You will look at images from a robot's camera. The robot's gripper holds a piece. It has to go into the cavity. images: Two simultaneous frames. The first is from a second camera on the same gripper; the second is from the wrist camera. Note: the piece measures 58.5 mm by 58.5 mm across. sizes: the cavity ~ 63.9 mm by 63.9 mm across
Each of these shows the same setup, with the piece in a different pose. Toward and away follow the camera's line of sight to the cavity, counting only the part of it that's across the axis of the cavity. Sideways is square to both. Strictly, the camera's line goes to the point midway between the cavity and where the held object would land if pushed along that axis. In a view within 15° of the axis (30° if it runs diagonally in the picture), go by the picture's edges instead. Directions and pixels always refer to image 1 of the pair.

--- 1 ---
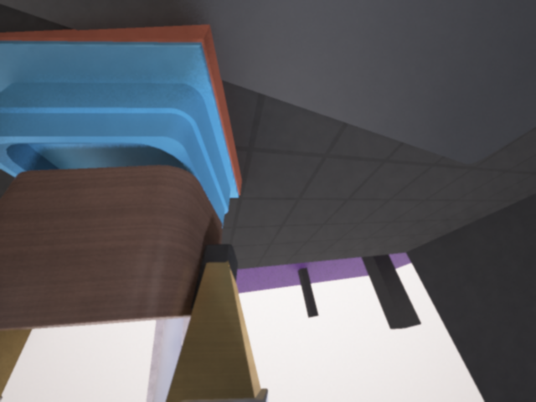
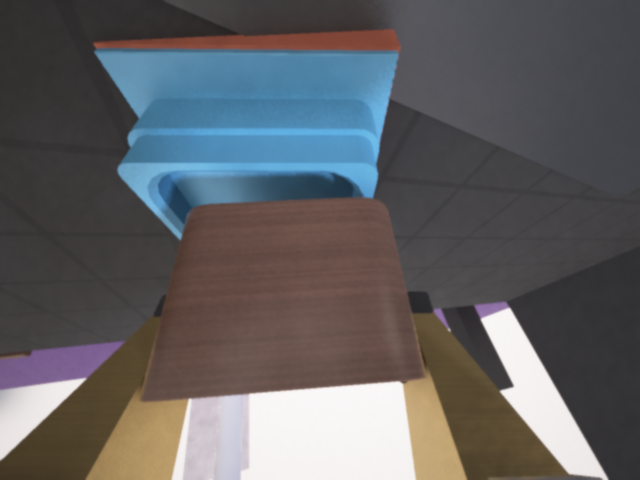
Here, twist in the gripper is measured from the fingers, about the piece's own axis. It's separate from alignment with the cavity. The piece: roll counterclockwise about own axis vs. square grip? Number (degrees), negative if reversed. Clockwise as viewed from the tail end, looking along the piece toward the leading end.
0
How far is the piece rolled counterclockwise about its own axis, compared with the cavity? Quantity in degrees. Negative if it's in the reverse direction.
0
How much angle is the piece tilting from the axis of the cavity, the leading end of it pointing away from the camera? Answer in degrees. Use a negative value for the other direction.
-1
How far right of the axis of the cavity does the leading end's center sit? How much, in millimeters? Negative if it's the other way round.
6.8
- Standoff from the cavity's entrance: 7.6 mm

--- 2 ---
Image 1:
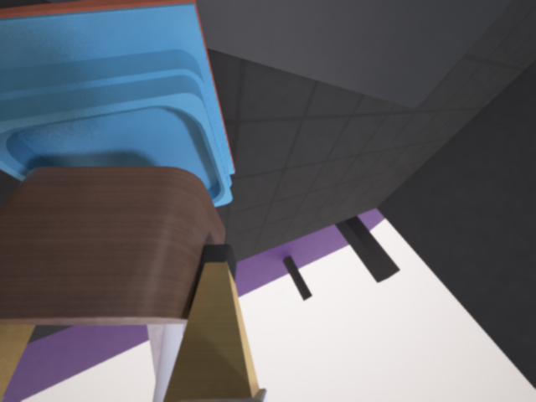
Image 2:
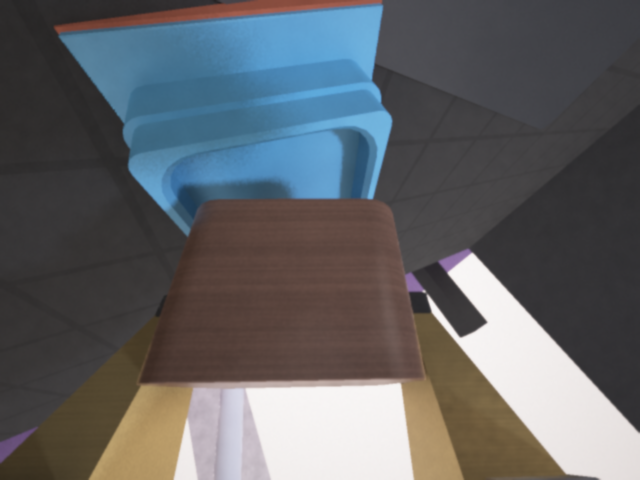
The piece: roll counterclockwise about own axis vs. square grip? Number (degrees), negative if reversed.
0
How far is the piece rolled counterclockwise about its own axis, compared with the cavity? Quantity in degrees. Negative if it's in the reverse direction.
0
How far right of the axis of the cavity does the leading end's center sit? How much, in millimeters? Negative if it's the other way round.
2.7
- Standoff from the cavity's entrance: 15.2 mm

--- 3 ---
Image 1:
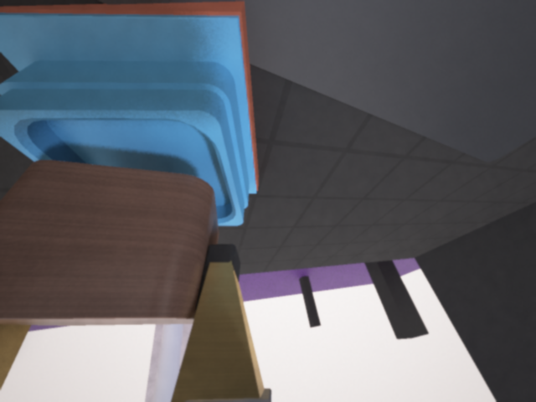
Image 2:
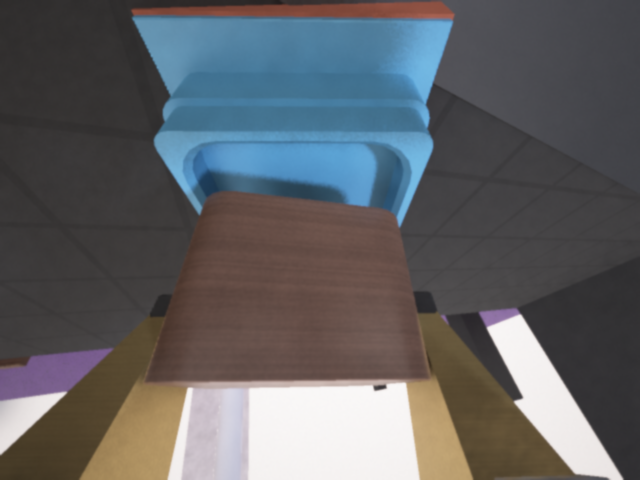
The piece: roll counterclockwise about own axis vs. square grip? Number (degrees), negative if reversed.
-10
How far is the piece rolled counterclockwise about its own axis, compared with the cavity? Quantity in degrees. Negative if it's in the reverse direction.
-10
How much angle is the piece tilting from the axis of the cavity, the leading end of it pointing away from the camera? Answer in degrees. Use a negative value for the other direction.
-2
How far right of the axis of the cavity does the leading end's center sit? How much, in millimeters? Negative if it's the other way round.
2.3
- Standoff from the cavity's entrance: 8.4 mm

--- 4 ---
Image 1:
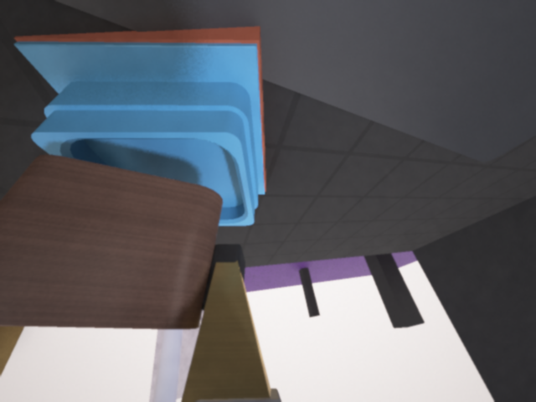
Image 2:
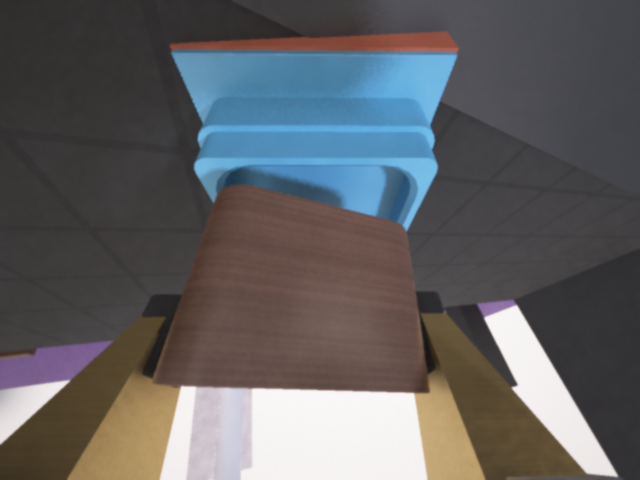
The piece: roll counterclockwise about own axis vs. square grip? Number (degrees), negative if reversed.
-18
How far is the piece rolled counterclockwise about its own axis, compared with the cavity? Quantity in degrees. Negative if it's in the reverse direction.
-18
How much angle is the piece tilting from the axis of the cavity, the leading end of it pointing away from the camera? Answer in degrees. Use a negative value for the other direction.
-4
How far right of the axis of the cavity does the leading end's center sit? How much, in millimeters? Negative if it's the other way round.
-7.3
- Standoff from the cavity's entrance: 11.7 mm

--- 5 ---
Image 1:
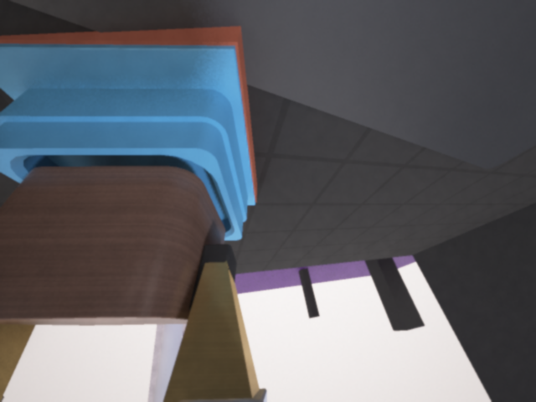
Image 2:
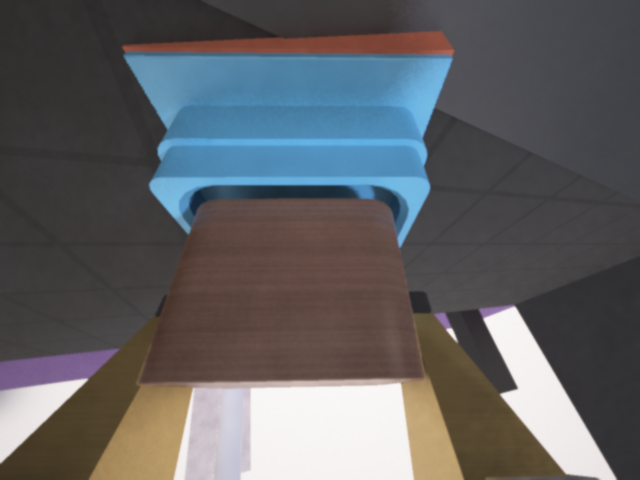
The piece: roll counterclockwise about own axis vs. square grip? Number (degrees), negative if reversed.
0
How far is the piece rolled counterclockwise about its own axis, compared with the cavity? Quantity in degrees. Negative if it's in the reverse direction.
0
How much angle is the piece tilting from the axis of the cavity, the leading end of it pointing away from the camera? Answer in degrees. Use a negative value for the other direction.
0
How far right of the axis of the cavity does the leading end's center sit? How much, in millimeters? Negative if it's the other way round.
0.0
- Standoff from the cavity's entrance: 0.2 mm
